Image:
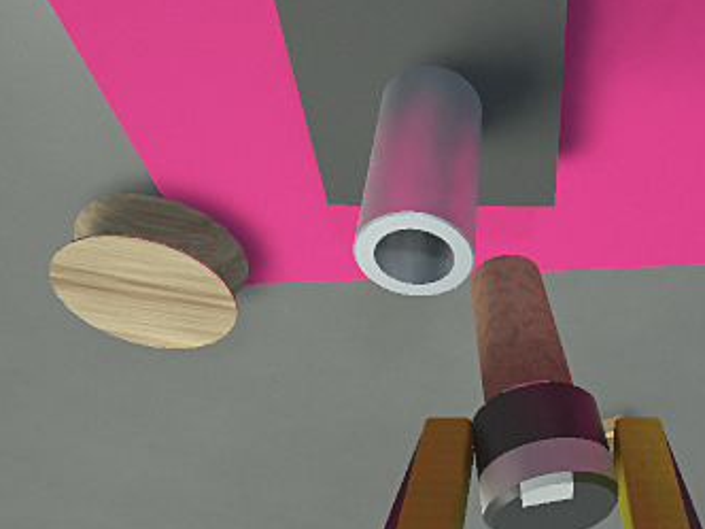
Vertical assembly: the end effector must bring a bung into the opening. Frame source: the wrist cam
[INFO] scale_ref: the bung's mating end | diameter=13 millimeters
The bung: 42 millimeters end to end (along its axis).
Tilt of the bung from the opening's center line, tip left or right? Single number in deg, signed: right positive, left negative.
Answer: -9

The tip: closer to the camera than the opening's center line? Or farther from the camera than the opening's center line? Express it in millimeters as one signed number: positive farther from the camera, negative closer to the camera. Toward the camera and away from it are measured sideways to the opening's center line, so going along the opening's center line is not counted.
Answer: -4.7

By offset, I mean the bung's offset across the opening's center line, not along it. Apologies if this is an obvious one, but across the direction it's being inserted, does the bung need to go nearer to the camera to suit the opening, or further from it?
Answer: further

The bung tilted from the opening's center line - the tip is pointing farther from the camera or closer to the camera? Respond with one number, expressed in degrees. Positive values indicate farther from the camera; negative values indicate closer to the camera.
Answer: +2
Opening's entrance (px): (414, 257)
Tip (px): (505, 280)
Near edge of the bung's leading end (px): (508, 254)
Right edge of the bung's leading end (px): (539, 278)
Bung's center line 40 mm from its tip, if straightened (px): (502, 506)
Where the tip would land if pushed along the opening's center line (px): (505, 245)
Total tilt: 9 degrees
